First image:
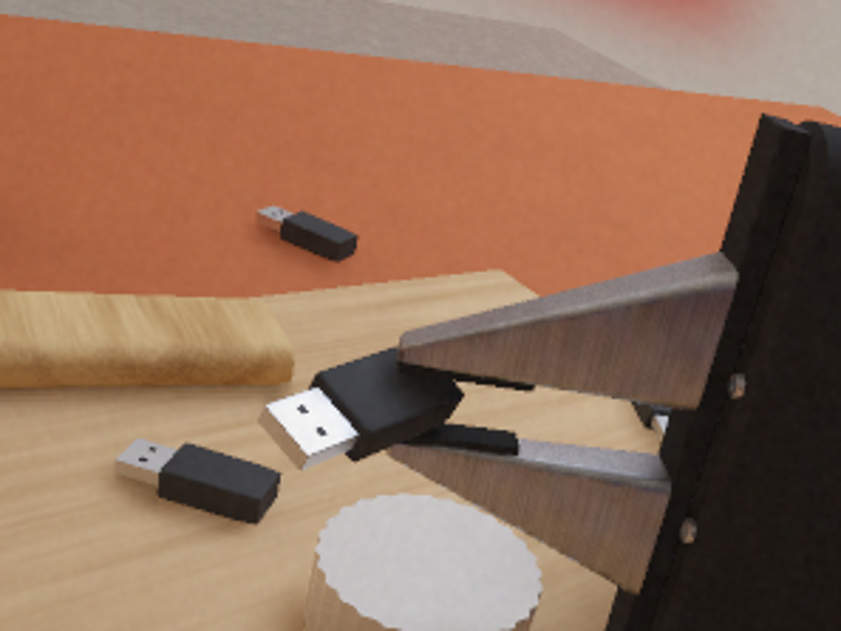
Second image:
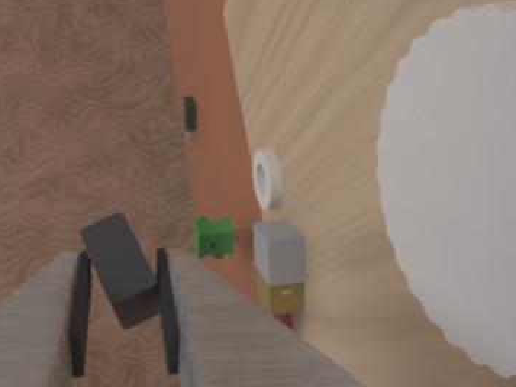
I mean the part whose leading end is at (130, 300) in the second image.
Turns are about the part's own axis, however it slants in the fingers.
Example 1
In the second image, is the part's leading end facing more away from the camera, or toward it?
away
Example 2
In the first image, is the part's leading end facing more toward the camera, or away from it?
toward
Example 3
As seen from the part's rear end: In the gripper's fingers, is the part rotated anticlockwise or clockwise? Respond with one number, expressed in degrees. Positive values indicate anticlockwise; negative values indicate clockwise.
24
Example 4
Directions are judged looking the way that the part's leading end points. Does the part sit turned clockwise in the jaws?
no
